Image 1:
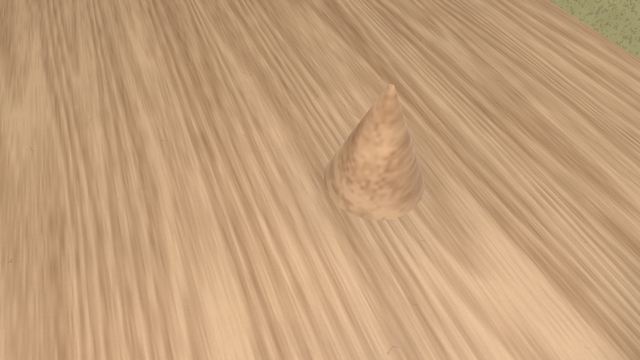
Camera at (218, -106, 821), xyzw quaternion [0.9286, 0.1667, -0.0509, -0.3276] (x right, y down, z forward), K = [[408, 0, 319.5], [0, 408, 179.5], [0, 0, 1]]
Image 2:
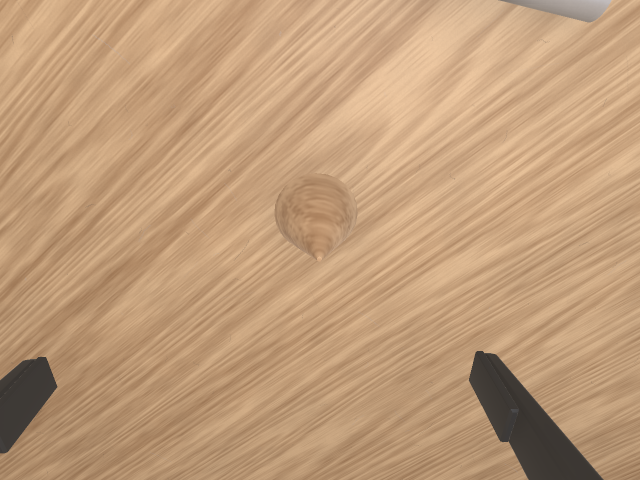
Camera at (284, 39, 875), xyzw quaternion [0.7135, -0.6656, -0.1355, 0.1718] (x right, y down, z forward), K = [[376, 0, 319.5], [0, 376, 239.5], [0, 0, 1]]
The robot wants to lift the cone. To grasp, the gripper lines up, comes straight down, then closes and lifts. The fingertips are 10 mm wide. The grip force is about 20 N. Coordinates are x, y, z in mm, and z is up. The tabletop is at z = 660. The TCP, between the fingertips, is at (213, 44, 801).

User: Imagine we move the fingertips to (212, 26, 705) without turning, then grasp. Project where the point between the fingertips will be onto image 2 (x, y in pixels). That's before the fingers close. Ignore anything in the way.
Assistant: (321, 227)

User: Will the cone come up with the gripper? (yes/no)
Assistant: no
